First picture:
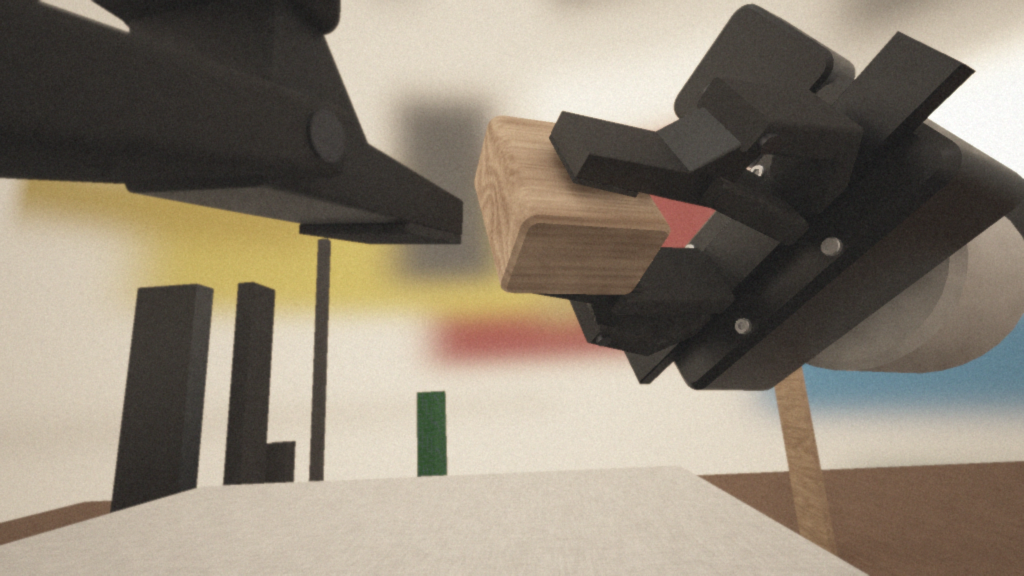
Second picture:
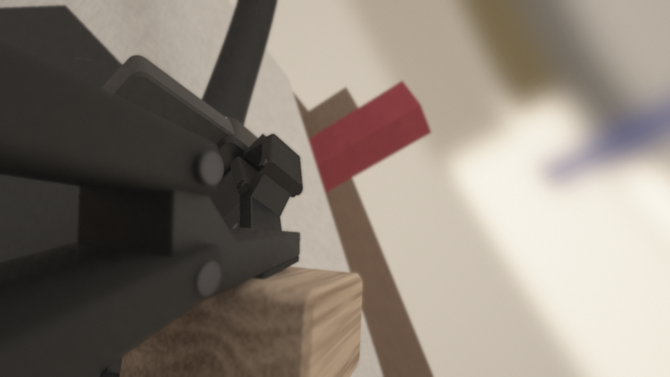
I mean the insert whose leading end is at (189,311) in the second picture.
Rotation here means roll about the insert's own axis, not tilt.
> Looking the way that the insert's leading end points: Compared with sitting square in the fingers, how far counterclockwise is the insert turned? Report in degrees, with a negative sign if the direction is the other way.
-8.8
